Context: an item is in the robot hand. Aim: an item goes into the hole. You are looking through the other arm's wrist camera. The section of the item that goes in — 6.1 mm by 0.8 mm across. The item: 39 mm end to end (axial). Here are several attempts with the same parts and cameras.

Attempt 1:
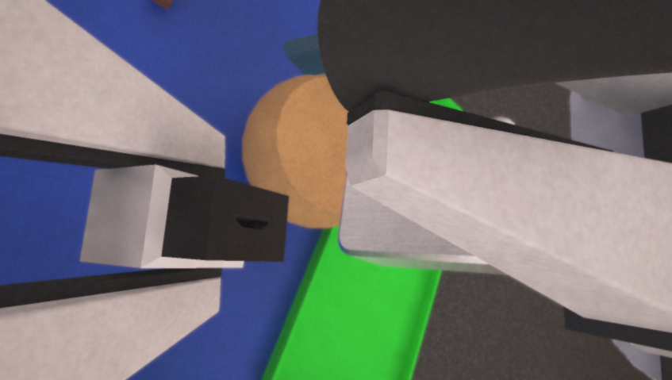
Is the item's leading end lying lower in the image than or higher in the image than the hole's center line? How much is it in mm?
Higher, 18.4 mm
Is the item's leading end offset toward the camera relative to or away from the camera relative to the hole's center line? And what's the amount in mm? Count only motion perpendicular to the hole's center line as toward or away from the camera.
Toward, 5.2 mm
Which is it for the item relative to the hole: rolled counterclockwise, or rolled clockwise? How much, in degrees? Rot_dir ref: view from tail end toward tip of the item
Clockwise, 7 deg
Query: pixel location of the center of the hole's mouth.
(253, 223)
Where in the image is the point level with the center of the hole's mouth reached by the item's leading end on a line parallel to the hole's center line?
(208, 82)

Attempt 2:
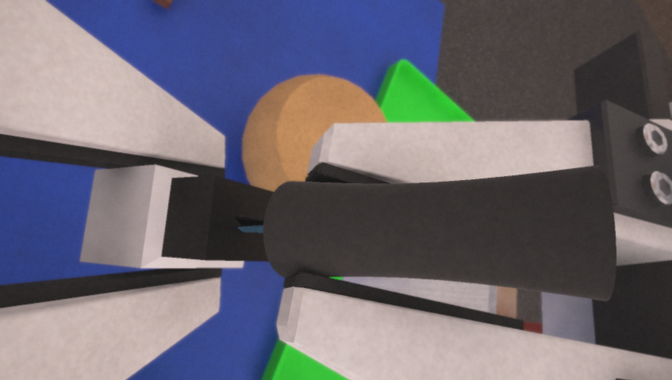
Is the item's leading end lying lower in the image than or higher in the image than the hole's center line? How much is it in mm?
Lower, 0.7 mm
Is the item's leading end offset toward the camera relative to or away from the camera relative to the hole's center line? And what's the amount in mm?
Toward, 1.6 mm
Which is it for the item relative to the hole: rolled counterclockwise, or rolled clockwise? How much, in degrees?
Counterclockwise, 8 deg
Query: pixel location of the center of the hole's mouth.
(253, 223)
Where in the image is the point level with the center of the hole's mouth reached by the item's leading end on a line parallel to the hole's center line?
(244, 228)

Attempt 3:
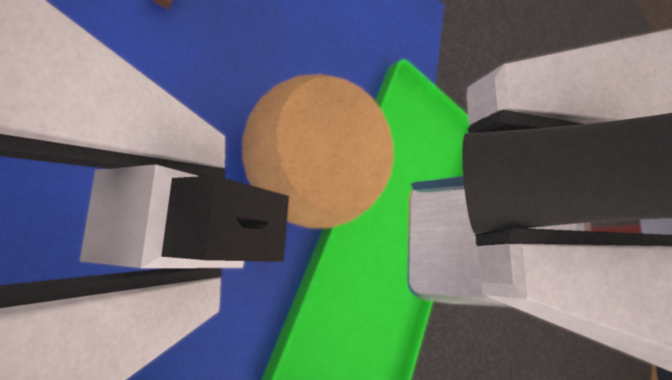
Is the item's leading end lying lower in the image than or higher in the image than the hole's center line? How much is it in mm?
Higher, 4.5 mm
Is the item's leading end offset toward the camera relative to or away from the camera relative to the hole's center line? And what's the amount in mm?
Away, 6.4 mm
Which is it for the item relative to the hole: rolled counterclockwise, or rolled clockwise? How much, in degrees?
Counterclockwise, 3 deg
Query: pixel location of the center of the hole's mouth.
(253, 223)
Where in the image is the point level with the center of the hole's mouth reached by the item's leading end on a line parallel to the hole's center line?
(281, 192)

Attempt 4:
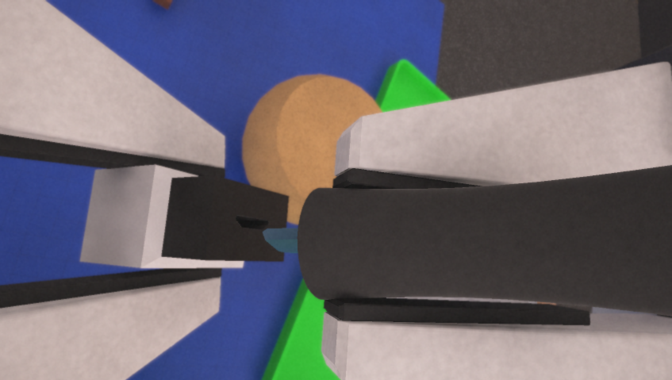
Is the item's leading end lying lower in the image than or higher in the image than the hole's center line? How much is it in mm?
Lower, 2.4 mm
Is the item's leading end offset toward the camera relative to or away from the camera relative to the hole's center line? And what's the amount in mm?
Toward, 4.8 mm
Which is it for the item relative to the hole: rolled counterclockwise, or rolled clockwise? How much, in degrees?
Clockwise, 21 deg
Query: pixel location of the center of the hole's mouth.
(253, 223)
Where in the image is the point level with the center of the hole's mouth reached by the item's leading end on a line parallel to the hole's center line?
(226, 241)

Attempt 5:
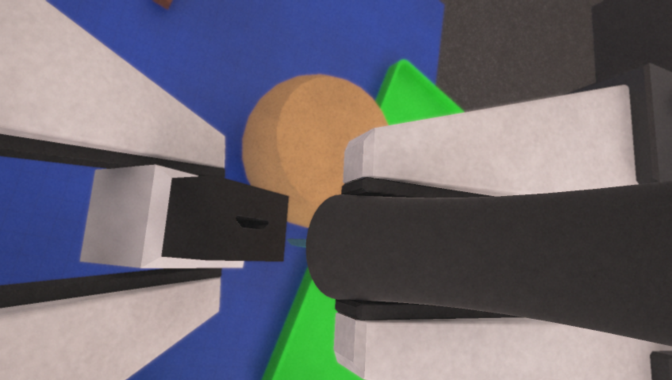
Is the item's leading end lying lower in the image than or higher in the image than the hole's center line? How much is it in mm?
Lower, 2.5 mm
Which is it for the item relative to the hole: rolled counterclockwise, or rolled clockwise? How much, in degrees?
Clockwise, 3 deg
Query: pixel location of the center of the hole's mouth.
(253, 223)
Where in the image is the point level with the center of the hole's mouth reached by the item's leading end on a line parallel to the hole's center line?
(252, 241)

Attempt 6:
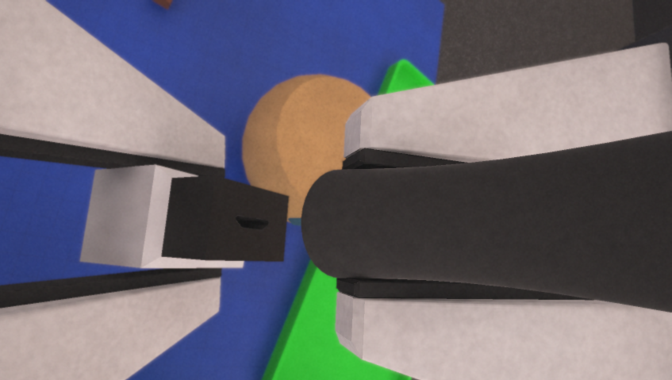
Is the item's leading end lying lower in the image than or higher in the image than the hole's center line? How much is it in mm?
Higher, 0.1 mm
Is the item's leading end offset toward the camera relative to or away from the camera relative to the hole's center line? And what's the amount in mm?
Toward, 1.4 mm
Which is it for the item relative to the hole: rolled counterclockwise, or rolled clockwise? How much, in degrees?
Counterclockwise, 1 deg
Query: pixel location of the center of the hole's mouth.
(253, 223)
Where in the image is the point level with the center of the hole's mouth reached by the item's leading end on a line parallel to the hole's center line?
(246, 222)

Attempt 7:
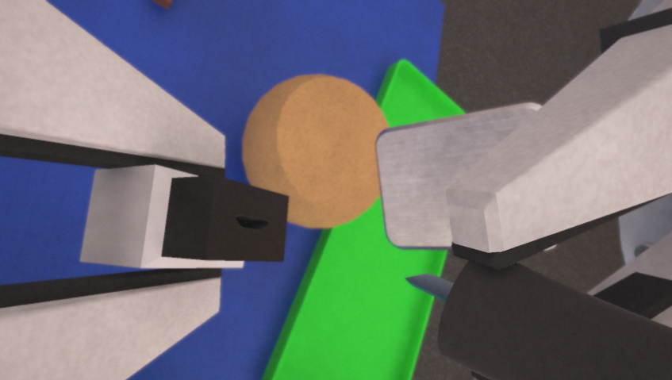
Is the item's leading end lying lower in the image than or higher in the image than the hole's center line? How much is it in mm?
Lower, 5.7 mm
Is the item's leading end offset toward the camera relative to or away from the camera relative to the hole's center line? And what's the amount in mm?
Away, 3.6 mm
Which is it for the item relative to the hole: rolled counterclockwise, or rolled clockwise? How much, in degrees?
Counterclockwise, 8 deg
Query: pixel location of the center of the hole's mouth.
(253, 223)
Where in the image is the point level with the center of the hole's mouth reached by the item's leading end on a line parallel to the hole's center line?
(266, 265)

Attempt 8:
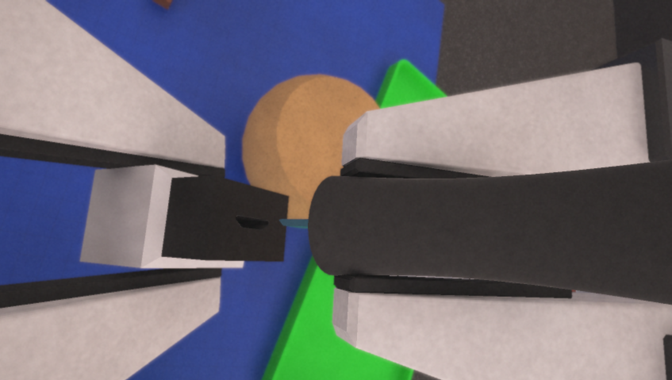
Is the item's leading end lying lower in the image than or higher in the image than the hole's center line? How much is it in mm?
0.0 mm
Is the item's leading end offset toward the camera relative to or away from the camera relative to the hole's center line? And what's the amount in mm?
0.0 mm
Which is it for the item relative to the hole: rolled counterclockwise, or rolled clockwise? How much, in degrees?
0 deg
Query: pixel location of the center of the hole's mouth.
(253, 223)
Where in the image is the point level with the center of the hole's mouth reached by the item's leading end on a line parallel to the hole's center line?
(253, 223)
